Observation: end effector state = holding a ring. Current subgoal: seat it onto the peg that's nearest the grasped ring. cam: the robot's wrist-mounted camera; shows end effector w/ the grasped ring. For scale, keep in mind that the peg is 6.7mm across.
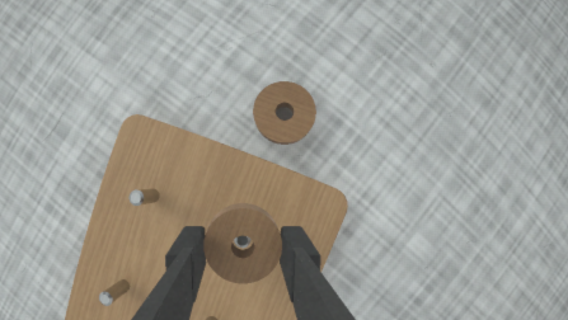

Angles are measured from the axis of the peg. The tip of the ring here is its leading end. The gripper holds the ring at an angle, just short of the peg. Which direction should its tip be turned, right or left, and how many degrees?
Right, 5 degrees
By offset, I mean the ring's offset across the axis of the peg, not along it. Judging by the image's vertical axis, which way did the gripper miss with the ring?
Up
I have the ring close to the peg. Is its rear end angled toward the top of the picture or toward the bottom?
Bottom
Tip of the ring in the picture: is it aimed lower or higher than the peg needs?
higher
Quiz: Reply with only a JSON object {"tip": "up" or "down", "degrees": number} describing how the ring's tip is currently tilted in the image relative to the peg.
{"tip": "up", "degrees": 6}
